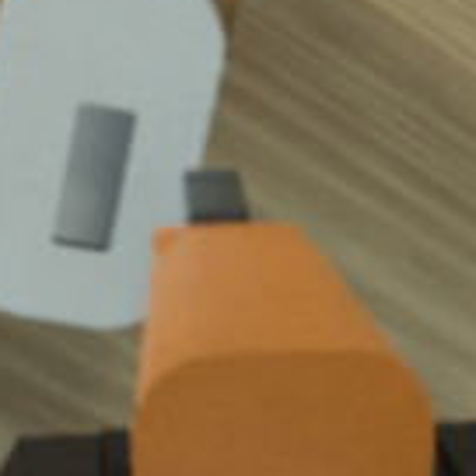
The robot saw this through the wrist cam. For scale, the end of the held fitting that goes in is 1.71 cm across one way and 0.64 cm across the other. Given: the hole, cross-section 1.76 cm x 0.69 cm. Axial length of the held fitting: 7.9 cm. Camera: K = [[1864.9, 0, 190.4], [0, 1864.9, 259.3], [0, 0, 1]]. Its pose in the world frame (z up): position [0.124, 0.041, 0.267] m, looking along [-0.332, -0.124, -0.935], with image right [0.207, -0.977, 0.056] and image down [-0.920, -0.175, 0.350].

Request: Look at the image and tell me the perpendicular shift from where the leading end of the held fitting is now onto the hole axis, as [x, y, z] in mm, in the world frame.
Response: [1.7, 13.7, 0.0]
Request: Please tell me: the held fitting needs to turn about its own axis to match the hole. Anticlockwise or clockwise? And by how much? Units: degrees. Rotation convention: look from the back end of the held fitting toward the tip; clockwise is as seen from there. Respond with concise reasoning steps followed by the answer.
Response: Across its tip, its midline runs from (184,239) to (237,238)
Matched to the hole, that would run from (184,234) to (237,243)
So it's rolled about 12° anticlockwise
=> 12° clockwise
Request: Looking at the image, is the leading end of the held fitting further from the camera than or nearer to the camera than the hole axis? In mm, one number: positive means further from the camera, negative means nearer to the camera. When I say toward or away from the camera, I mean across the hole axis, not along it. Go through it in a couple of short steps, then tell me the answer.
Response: Tip at (211,239), hole at (93,178)
Gap along the axis ≈ 9.2 mm
Pushed straight in, it lands at (206,212)
Its miss has a component of 46.6 px further from the camera
Scale that way ≈ 8.11 px/mm
Offset = 46.6 / 8.11 = 5.7 mm
=> 5.7
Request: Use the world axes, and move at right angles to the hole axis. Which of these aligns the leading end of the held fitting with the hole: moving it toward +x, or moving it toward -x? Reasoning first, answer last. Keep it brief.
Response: Move to the right ≈ -12.6 mm, along [0.30, -0.95, 0.00]
Move further from the camera ≈ -5.7 mm, along [-0.95, -0.30, 0.00]
x: -12.6 × 0.3 + -5.7 × -0.95 = 1.6 mm
=> +x
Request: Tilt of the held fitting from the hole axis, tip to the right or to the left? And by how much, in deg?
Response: 0°
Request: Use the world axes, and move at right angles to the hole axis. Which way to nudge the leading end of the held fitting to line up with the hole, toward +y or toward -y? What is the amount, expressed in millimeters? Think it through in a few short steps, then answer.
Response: Move to the right ≈ -12.6 mm, along [0.30, -0.95, 0.00]
Move further from the camera ≈ -5.7 mm, along [-0.95, -0.30, 0.00]
y: -12.6 × -0.95 + -5.7 × -0.3 = 13.7 mm
=> 13.7 mm +y
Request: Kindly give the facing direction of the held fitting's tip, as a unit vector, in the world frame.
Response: [0.00, 0.00, -1.00]
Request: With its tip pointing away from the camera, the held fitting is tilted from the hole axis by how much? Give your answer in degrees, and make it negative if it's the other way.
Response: 0
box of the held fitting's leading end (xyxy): [183, 170, 237, 306]
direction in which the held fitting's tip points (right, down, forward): [-0.06, -0.35, 0.94]
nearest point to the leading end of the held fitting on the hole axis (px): (94,203)
